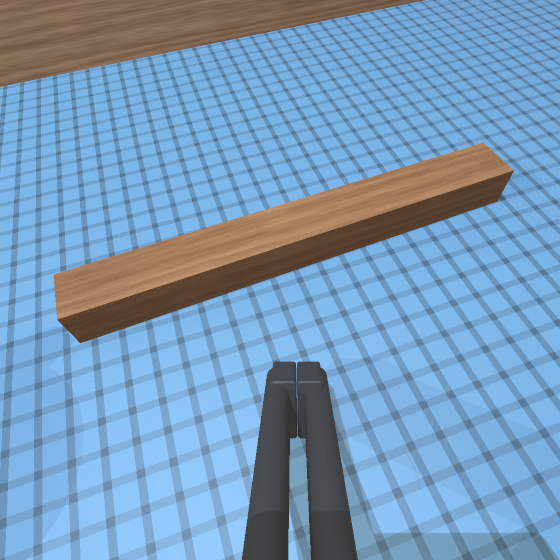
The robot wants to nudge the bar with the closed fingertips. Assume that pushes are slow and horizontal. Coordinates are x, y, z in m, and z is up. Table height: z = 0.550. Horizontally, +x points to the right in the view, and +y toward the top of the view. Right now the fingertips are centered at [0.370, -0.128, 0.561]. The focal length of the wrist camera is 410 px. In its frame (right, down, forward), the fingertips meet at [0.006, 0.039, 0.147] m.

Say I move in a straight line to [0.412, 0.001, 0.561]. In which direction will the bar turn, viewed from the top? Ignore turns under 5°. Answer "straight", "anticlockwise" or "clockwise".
anticlockwise

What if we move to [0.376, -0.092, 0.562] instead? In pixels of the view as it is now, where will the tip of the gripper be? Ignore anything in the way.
[310, 301]

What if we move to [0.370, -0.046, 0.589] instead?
[291, 172]
